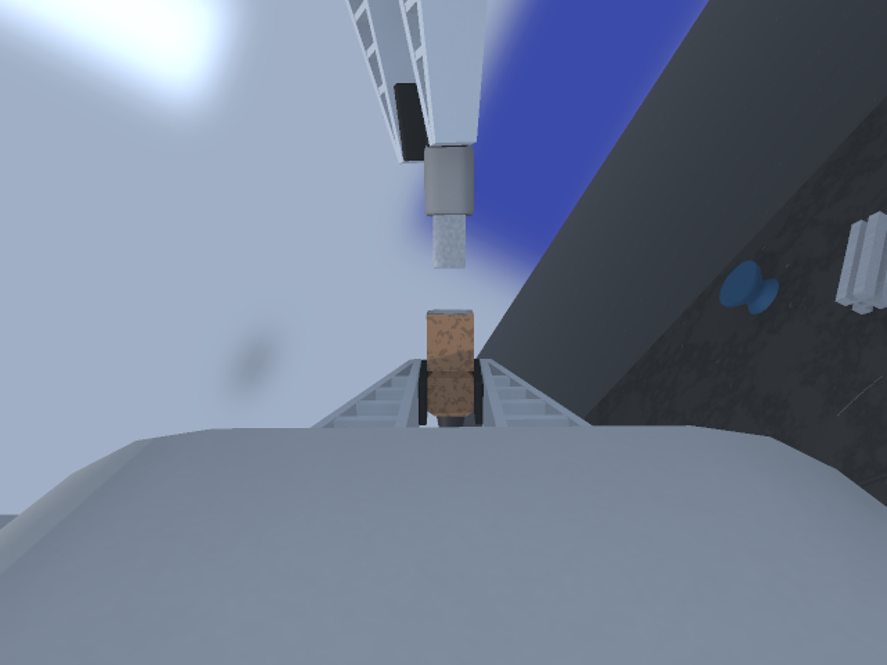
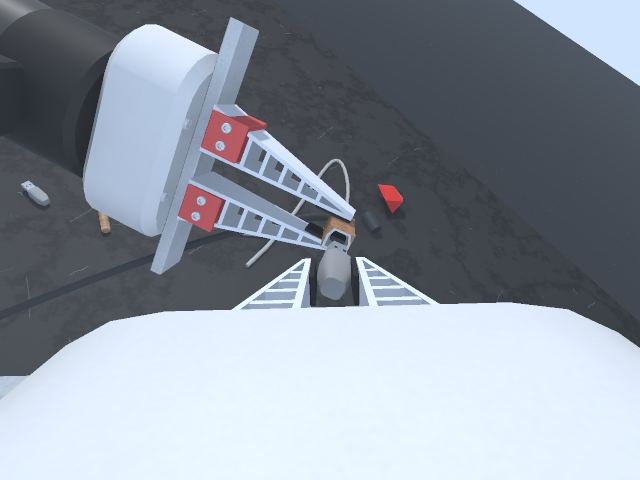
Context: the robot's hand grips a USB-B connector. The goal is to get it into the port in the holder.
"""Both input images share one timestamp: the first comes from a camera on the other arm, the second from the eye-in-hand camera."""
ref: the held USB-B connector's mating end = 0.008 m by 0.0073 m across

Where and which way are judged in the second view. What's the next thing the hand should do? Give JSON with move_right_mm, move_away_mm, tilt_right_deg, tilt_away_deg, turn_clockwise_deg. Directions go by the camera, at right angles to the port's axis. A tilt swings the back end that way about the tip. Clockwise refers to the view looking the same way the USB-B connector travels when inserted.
{"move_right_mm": 0.1, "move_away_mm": 0.0, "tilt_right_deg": 0, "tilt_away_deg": 0, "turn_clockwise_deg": 0}
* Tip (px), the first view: (449, 267)
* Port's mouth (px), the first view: (450, 311)
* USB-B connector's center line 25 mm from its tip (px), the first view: (448, 156)
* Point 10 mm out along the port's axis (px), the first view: (449, 268)
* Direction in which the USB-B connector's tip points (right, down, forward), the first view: [0.01, 0.99, 0.13]
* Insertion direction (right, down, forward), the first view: [0.01, 0.99, 0.13]
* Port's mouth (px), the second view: (337, 241)
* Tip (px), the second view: (336, 250)
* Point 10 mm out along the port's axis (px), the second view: (336, 250)
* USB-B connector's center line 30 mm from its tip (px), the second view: (333, 286)
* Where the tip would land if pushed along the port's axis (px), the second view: (337, 241)
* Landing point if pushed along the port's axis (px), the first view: (449, 311)
